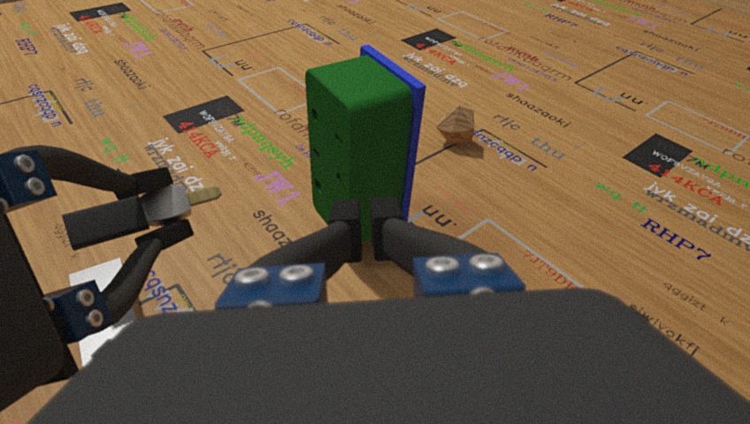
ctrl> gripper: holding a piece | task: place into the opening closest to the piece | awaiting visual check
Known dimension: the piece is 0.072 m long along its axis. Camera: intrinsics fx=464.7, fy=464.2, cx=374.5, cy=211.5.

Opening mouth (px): (316, 152)
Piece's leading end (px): (220, 191)
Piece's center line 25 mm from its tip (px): (172, 204)
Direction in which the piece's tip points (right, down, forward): [0.86, -0.29, 0.41]
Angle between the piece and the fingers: 53°
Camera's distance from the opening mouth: 28.1 cm
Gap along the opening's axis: 60.0 mm
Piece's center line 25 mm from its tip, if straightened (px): (173, 206)
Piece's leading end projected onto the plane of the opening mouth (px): (319, 157)
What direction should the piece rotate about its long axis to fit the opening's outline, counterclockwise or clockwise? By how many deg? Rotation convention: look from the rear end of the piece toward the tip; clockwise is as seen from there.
Unclear from this view: probably between 6° counterclockwise and 38° counterclockwise. I'd look again from closer, or from another side.
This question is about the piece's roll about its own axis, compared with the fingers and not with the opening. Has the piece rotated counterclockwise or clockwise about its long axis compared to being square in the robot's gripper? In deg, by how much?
Unclear from this view: probably between 14° counterclockwise and 47° counterclockwise. I'd look again from closer, or from another side.
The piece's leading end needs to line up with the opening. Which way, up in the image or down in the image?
Up
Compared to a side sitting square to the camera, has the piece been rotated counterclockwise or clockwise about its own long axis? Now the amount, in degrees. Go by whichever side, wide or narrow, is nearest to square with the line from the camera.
Unclear from this view: somewhere between 6° clockwise and 27° counterclockwise. I'd look again from closer, or from another side.
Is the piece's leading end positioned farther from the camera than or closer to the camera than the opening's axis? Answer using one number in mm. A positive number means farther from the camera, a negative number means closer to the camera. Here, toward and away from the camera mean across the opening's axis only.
-1.6
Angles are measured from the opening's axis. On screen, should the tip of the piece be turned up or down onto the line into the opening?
up
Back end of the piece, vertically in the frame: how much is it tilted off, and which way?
3°, up
